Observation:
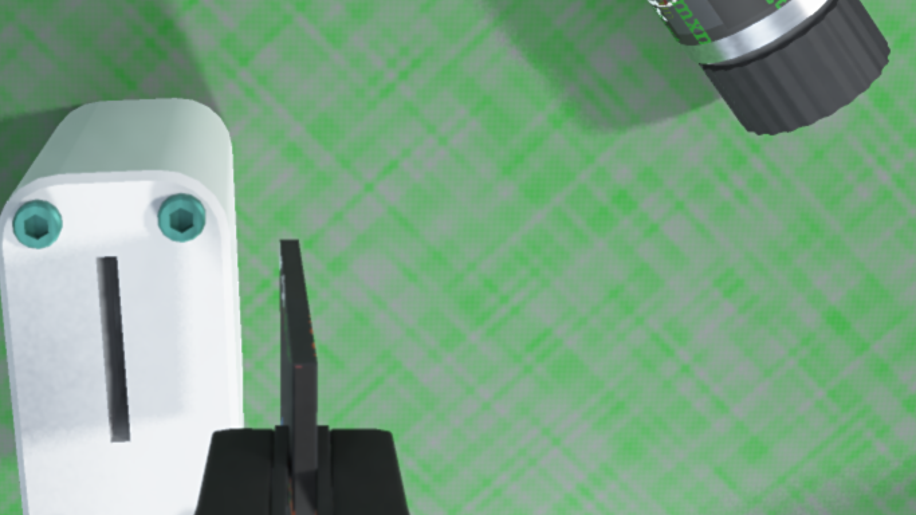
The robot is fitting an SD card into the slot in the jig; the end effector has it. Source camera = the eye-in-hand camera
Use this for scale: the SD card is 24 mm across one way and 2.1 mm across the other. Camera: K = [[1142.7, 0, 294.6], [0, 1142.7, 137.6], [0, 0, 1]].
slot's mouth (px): [113, 351]
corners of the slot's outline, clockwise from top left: [95, 256], [117, 255], [131, 441], [110, 443]
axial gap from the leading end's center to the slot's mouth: 10 mm
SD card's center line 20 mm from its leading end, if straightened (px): [298, 425]
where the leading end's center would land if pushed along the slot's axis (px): [285, 305]
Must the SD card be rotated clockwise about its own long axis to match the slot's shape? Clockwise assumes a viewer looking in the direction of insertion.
no
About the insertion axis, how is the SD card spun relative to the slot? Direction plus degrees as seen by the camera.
CW 2°
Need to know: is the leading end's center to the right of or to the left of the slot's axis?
right
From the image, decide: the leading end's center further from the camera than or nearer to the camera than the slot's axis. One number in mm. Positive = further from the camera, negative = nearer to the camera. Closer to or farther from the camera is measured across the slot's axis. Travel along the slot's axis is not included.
-8
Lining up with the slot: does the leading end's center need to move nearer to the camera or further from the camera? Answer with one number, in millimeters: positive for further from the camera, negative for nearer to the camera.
8
